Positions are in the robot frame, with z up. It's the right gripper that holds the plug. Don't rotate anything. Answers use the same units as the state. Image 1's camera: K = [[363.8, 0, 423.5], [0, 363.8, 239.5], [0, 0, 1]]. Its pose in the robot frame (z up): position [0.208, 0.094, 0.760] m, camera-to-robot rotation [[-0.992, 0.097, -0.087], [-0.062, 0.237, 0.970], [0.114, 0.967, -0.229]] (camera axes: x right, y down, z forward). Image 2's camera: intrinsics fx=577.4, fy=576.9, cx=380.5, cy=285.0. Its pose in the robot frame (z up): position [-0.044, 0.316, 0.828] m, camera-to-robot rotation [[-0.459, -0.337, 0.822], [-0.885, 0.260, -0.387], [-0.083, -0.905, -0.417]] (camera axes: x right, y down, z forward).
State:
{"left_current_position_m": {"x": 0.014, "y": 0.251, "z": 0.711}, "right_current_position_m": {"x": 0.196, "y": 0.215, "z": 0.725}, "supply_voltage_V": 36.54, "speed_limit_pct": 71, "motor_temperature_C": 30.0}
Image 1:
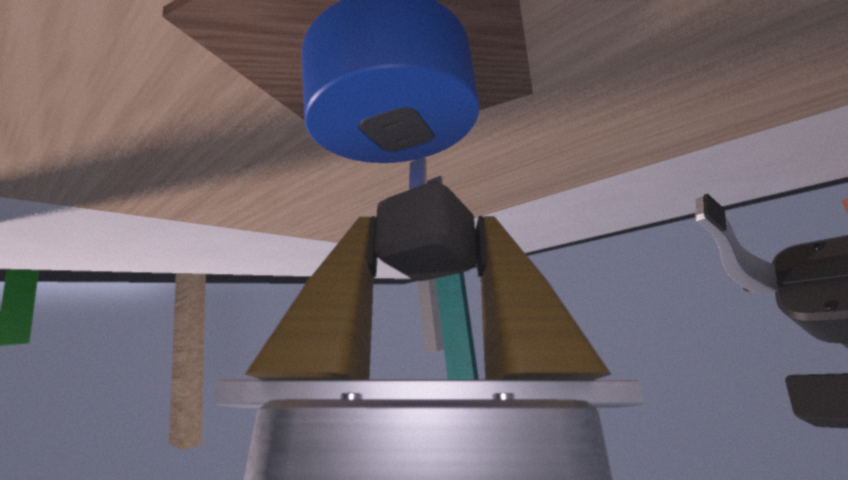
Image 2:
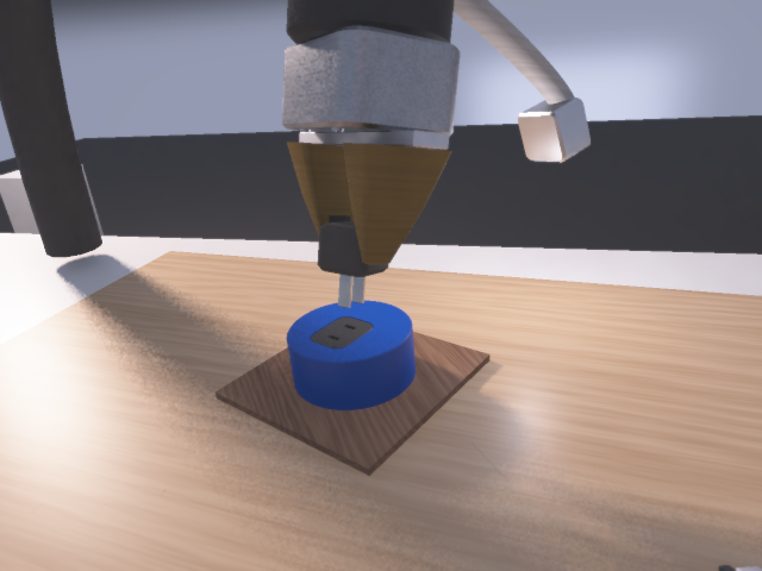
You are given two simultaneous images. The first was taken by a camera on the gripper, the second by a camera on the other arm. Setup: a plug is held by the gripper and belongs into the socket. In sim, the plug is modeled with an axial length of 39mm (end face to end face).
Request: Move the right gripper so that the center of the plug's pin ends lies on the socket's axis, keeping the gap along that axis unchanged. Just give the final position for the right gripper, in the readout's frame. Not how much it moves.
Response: {"x": 0.205, "y": 0.218, "z": 0.725}
